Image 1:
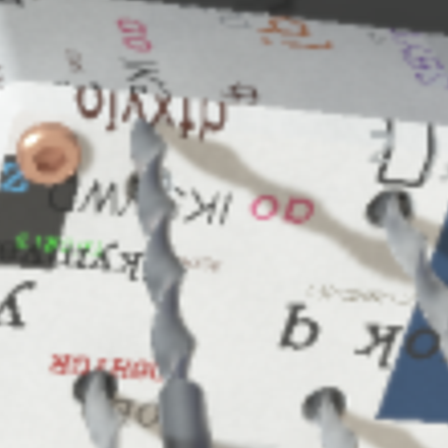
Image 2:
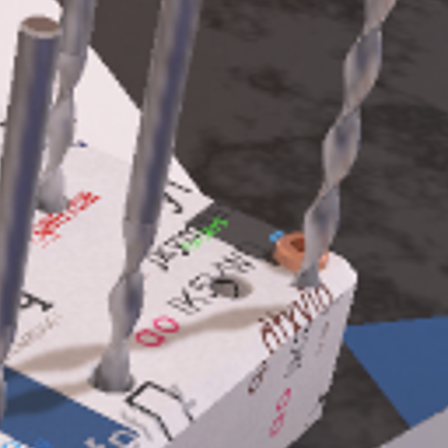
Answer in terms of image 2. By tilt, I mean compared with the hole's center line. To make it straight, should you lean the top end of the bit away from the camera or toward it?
toward
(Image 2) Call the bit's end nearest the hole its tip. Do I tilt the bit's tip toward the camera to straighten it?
No.
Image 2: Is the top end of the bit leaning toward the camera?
No
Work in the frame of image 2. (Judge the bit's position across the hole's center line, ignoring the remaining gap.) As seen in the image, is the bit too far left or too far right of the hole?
Too far right
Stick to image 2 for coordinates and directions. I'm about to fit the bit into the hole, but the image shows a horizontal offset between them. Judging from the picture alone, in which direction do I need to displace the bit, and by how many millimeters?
Left, 7 mm.
